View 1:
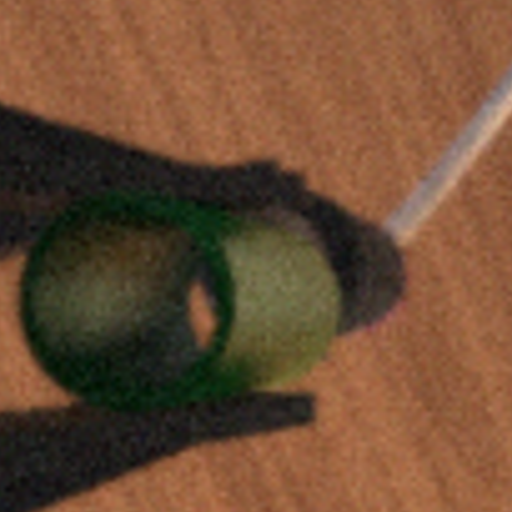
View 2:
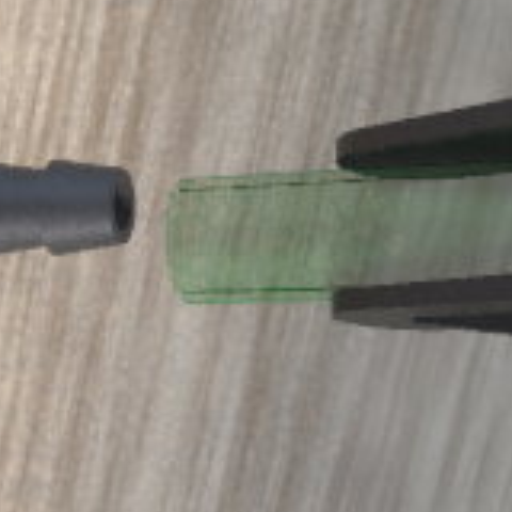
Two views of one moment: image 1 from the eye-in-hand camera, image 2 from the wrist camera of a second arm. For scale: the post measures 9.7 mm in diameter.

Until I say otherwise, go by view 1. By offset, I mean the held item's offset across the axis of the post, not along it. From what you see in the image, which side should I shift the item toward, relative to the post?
The left

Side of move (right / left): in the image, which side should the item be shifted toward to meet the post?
Left

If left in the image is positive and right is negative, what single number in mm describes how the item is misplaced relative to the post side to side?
-1.4 mm

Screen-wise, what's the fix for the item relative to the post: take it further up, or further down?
Take it further up on the screen.

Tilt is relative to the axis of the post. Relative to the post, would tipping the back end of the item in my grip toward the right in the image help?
Yes
